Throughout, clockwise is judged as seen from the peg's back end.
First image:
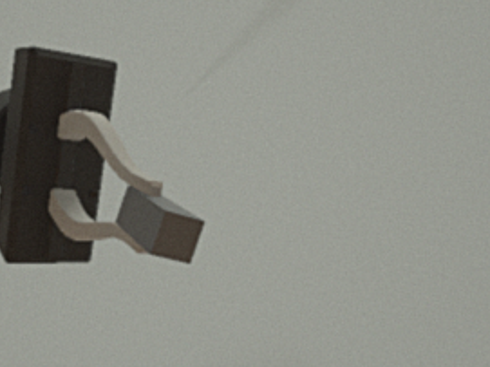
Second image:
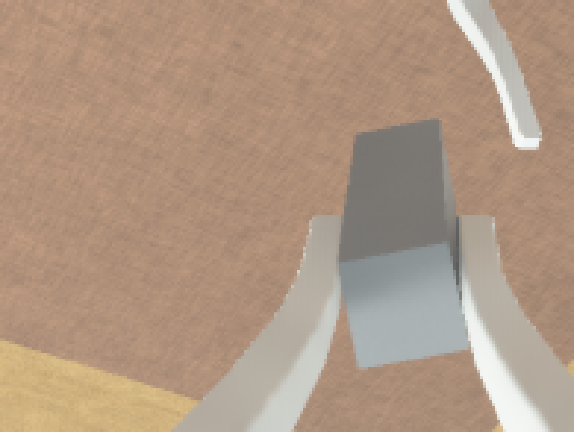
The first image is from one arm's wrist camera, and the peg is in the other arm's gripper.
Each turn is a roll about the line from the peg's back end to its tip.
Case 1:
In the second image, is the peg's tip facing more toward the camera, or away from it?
away
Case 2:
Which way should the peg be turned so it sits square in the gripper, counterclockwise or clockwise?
clockwise
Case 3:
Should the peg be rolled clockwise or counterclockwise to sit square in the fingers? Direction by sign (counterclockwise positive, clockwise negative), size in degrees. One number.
-11.2
